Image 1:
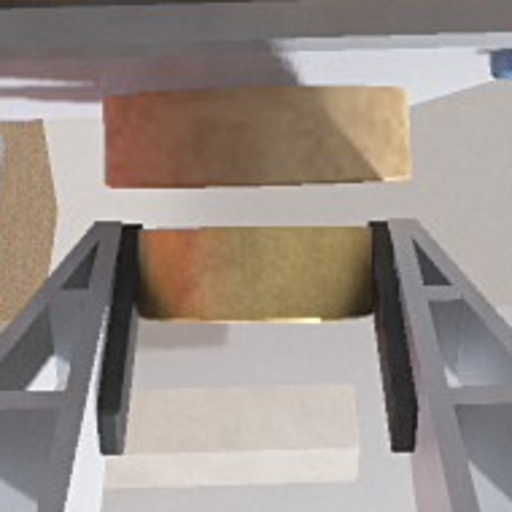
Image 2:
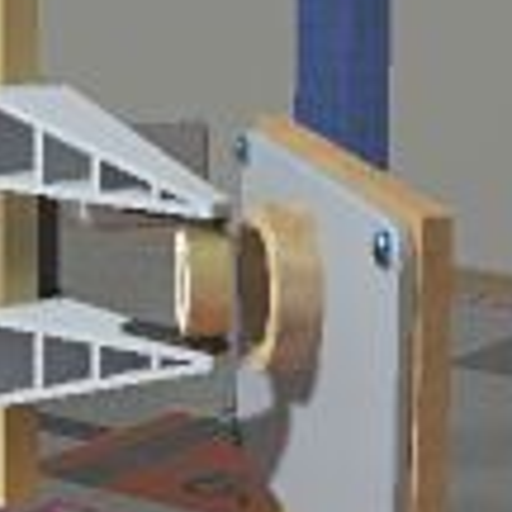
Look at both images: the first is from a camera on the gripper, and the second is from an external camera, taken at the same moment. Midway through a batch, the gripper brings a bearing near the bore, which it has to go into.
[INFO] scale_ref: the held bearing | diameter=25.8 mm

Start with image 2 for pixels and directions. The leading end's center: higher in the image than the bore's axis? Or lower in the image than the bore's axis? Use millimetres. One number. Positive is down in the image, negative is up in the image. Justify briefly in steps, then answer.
Leading end at [223, 279], bore at [255, 286]
Gap along the axis ≈ 4.9 mm
Pushed straight in, it lands at [244, 278]
Its miss has a component of 8.7 px up in the image
Scale that way ≈ 4.59 px/mm
Offset = 8.7 / 4.59 = 1.9 mm
=> -1.9
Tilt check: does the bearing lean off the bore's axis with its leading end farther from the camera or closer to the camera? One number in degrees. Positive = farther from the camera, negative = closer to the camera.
-5
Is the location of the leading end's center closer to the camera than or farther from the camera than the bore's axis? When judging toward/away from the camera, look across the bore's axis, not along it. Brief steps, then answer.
Leading end at [223, 279], bore at [255, 286]
Gap along the axis ≈ 4.9 mm
Pushed straight in, it lands at [244, 278]
Its miss has a component of 10.8 px farther from the camera
Scale that way ≈ 1.03 px/mm
Offset = 10.8 / 1.03 = 10.5 mm
=> farther
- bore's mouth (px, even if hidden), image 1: [257, 182]
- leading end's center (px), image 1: [255, 228]
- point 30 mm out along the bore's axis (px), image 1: [265, 436]
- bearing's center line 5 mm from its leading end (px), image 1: [255, 274]
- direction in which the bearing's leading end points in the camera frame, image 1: [-0.01, -0.99, 0.15]
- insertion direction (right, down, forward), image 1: [-0.03, -1.00, 0.07]
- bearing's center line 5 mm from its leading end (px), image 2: [201, 279]
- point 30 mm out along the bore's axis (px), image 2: [120, 290]
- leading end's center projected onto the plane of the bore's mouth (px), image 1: [254, 184]
